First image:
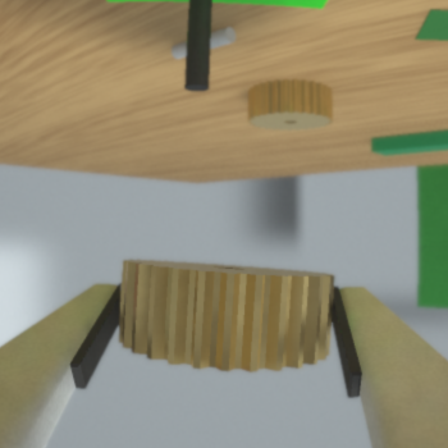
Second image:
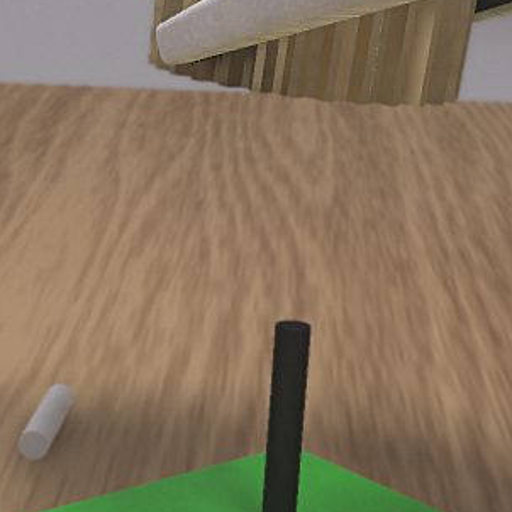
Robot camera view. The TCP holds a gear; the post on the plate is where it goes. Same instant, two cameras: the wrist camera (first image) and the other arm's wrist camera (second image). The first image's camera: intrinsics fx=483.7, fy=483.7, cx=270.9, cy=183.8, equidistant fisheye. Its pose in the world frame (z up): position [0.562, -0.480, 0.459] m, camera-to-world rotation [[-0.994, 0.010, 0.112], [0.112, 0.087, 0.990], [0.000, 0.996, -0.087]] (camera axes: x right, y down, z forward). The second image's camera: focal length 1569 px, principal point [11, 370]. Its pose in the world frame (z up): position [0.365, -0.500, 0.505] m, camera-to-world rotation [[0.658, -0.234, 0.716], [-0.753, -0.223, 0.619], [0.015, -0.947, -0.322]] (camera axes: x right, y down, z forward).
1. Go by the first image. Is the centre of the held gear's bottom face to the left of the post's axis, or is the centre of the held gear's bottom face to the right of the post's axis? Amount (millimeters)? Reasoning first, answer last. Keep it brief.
Leading end at [228, 268], post at [196, 88]
Gap along the axis ≈ 44.1 mm
Pushed straight on, it lands at [230, 82]
Its miss has a component of 33.3 px right
Scale that way ≈ 4.05 px/mm
Offset = 33.3 / 4.05 = 8.2 mm
Answer: Right, 8.2 mm
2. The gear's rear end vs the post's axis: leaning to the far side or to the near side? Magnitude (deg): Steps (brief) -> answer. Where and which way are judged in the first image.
Leading end at [228, 268]
10 mm back along its center line: [226, 310]
If it were straight, that would be at [228, 310]
The difference has a component of 0.3 px to the near side
At about 0.75 px/mm, that's 0.3 / 0.75 = 0.4 mm
Its rear end leans asin(0.4 / 10) = 2° that way, so its leading end points to the far side
Answer: Near side, 2 degrees
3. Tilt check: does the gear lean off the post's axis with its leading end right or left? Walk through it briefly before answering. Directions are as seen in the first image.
Leading end at [228, 268]
10 mm back along its center line: [226, 310]
If it were straight, that would be at [228, 310]
The difference has a component of 3.0 px left
At about 4.29 px/mm, that's 3.0 / 4.29 = 0.7 mm
Its rear end leans asin(0.7 / 10) = 4° that way, so its leading end points right
Answer: Right
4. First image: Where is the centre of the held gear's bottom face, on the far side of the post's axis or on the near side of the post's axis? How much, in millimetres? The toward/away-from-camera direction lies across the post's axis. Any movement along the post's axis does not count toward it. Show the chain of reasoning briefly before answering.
The first image: leading end at [228, 268], post at [196, 88]
The second image: leading end at [300, 78], post at [293, 325]
Let g be the gap along the axis, d the offset away from the first image's camera, and s the offset to the right in the first image
s ≈ 8.2 mm
In the first image it looks 40.7 mm out along the axis: 0.96 g + 0.28 d - 0.01 s = 40.7
In the second image it looks -1.8 mm across the axis (right is positive): -0.72 d - 0.69 s = -1.8
Solving: g = 44.0 mm, d = -5.4 mm
Answer: Near side, 5.4 mm
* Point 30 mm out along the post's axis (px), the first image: [194, 208]
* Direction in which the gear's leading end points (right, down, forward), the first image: [0.06, -0.99, 0.14]
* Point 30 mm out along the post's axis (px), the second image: [306, 154]
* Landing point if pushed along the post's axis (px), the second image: [281, 341]
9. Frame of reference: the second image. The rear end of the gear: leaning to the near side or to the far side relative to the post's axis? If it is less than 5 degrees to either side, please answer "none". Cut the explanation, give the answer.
none
